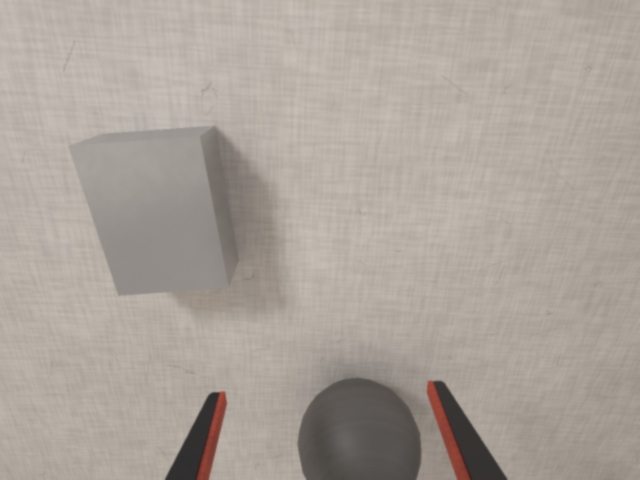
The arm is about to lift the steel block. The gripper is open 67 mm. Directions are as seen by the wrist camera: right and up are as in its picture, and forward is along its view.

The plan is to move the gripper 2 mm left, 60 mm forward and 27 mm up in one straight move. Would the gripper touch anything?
Yes.

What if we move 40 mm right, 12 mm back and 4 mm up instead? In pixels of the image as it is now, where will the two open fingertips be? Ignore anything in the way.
(347, 397) and (567, 386)

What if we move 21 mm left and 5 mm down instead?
(164, 411) and (365, 401)

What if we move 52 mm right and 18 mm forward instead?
(374, 377) and (550, 368)

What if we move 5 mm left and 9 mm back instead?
(202, 408) and (418, 397)

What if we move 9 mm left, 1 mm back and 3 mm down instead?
(197, 406) and (400, 396)

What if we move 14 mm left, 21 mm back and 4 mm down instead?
(159, 442) and (397, 429)

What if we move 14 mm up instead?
(226, 355) and (426, 345)

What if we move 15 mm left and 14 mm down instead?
(180, 438) and (381, 427)
